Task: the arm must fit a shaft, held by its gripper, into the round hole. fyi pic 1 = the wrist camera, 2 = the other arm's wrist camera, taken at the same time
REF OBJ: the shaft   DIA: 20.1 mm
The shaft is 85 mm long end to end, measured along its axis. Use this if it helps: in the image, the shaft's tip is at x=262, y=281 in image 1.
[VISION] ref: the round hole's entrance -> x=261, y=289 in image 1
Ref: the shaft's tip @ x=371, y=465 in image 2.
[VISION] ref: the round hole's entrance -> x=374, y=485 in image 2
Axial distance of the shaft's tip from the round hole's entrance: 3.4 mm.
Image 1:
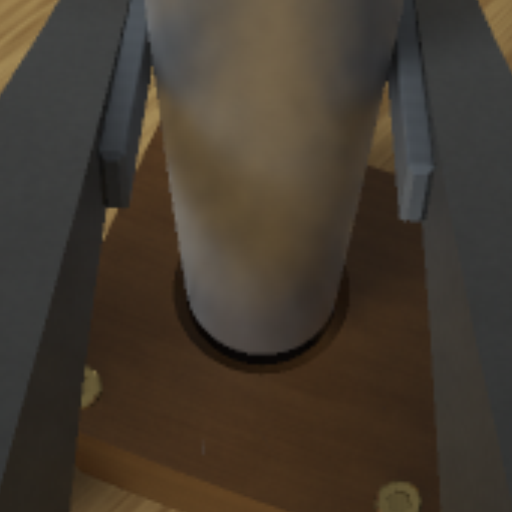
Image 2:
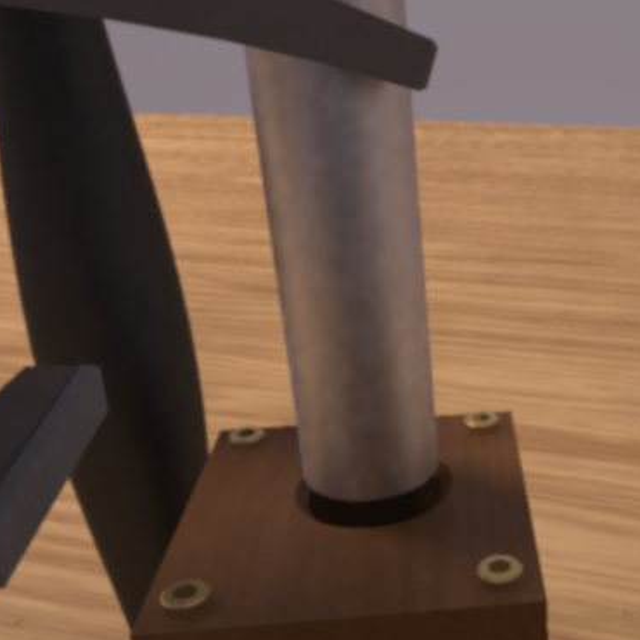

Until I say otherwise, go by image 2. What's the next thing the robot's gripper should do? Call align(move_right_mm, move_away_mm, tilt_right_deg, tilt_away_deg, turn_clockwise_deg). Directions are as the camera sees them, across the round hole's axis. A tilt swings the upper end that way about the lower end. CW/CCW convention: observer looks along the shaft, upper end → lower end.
align(0.1, 0.0, 0, 0, 0)
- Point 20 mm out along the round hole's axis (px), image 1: x=263, y=236
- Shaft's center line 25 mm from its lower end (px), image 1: x=264, y=210
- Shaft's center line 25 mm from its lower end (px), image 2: x=355, y=310
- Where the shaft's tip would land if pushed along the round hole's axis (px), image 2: x=373, y=485
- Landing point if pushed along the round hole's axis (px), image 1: x=261, y=290
